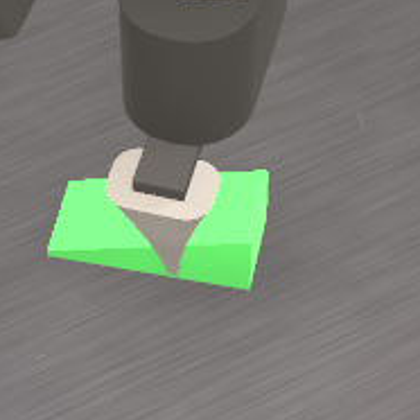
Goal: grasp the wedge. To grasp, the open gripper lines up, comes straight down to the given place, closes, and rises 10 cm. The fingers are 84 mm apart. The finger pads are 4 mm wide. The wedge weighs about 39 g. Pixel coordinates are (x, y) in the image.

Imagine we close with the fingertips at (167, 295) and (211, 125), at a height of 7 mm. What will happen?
It's held firmly, and lifts cleanly.
